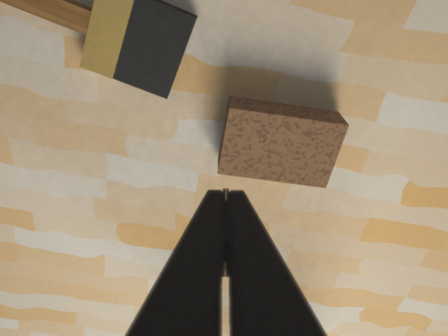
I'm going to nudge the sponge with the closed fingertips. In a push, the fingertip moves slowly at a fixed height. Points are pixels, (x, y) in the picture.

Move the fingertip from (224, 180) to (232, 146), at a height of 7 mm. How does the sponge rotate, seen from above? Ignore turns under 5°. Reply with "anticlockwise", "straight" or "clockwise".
clockwise
